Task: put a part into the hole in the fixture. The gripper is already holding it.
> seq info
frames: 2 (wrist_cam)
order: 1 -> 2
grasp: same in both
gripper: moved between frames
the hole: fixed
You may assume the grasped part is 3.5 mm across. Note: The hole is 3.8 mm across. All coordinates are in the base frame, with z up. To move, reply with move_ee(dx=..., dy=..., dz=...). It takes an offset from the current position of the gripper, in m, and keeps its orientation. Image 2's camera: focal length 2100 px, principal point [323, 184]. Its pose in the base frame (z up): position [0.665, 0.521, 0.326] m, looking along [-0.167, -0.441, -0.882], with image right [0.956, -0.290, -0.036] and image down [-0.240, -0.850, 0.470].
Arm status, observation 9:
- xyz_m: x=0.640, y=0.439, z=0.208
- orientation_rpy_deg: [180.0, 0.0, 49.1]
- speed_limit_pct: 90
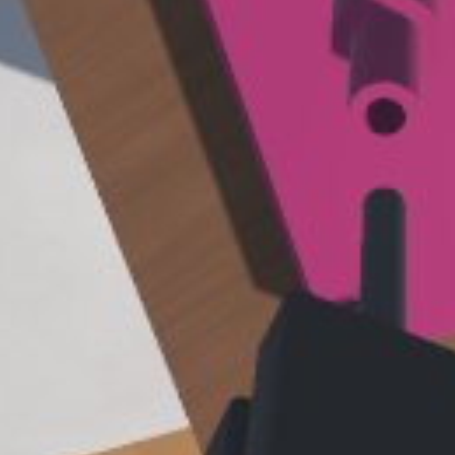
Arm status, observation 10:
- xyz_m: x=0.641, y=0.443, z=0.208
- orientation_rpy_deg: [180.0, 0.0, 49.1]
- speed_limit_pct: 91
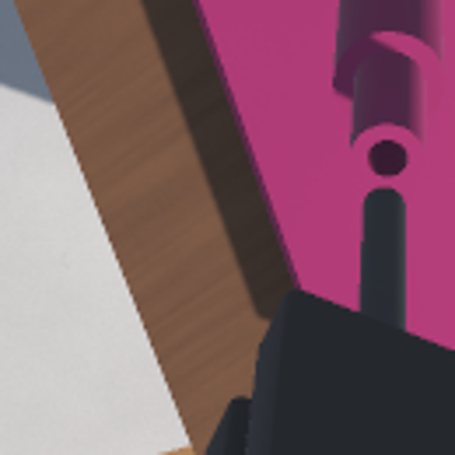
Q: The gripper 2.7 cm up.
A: move_ee(dx=0.000, dy=0.000, dz=0.027)

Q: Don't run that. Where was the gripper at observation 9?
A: x=0.640, y=0.439, z=0.208
